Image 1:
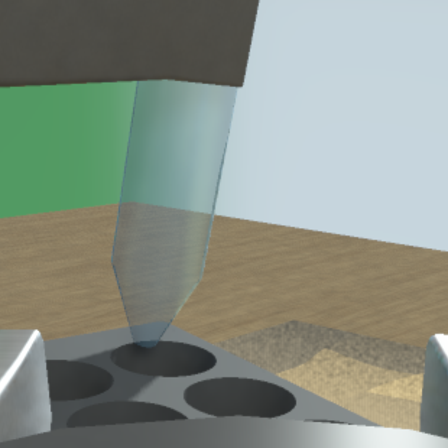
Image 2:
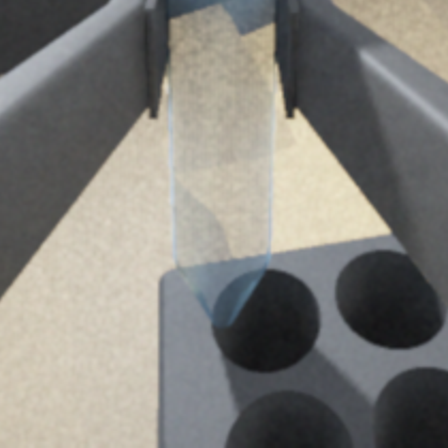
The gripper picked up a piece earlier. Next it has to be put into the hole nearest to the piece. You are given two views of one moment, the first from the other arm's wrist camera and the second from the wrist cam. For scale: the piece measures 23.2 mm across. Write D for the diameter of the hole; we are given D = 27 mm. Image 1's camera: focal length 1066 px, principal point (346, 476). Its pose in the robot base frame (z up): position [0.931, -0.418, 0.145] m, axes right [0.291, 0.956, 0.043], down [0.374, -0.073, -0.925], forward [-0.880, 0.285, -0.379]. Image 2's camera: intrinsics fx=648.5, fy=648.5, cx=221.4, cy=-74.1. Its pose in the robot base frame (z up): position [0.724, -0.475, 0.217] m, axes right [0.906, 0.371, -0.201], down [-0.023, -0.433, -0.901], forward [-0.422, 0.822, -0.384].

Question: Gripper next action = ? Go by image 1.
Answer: Swing the piece's tail end 8° left and 3° away from the camera, pivoting on its tip. Move the piece 5.0 mm right and 9.5 mm towards the camera. Then slide it straight in.
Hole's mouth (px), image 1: (163, 358)
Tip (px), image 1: (144, 342)
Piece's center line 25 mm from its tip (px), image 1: (159, 252)
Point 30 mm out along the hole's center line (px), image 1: (167, 242)
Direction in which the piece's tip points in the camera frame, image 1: [-0.24, 0.86, 0.46]
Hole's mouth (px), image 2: (265, 316)
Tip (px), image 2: (221, 317)
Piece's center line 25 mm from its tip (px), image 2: (221, 235)
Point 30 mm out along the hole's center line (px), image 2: (253, 226)
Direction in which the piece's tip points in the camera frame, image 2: [0.00, 0.95, 0.31]
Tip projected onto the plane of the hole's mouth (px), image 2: (222, 318)
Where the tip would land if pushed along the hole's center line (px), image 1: (144, 344)
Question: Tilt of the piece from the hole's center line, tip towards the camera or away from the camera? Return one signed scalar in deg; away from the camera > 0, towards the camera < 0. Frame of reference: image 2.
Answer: -4
